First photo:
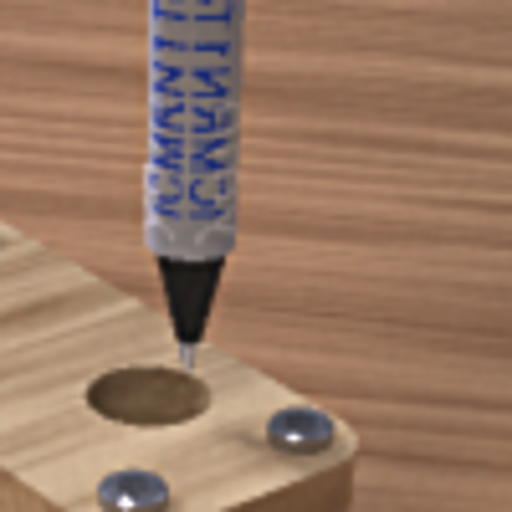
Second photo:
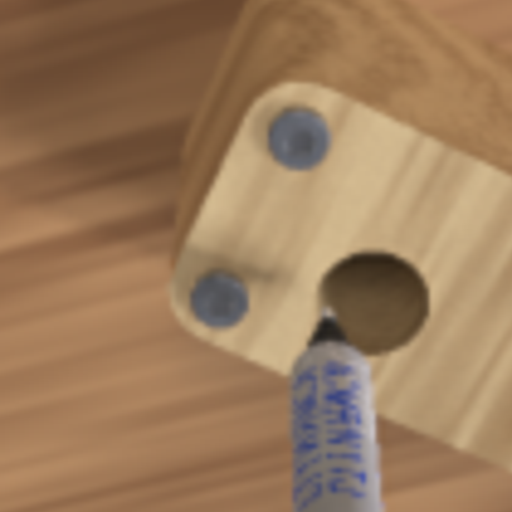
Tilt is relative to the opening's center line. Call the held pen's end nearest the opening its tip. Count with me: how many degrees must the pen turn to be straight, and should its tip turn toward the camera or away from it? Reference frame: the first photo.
3 degrees, away from the camera.
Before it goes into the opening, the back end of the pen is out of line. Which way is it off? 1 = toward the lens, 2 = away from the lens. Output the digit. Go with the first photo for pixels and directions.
2
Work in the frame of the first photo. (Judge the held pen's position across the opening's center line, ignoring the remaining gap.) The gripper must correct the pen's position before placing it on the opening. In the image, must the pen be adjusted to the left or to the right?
To the left
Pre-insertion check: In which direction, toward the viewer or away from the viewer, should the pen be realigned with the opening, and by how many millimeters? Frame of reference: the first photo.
Away from the viewer, 3.7 mm
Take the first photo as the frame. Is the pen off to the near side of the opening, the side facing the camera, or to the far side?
near
